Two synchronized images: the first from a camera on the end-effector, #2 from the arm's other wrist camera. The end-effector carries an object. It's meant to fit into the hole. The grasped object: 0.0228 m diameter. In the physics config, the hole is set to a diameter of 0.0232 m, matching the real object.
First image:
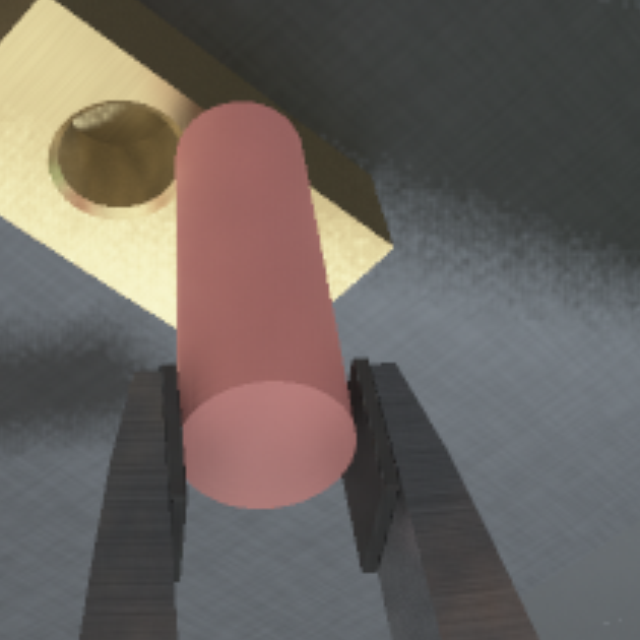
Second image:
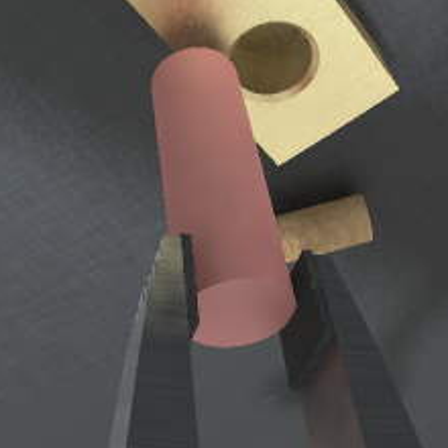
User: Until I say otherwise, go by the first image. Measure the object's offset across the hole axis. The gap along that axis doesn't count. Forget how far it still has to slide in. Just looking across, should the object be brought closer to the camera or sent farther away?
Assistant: farther away

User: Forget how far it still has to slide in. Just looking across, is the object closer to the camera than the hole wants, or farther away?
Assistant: closer

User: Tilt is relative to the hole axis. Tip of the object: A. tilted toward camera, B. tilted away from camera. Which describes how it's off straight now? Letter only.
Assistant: B

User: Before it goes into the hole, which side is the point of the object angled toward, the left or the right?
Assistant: It's angled toward the right.

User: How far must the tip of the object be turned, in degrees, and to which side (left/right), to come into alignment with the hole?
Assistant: 1.9 degrees, left

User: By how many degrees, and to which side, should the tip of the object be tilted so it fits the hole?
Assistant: 1.9° to the left

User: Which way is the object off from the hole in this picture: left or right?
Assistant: right

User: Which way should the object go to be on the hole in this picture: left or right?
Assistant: left
